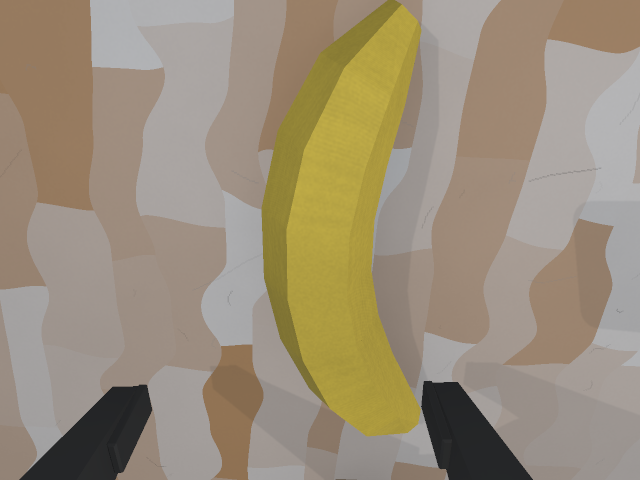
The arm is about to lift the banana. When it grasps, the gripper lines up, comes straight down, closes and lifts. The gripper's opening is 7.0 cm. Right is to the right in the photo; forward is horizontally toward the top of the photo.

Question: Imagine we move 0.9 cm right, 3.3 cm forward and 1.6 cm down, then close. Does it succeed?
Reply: Yes.
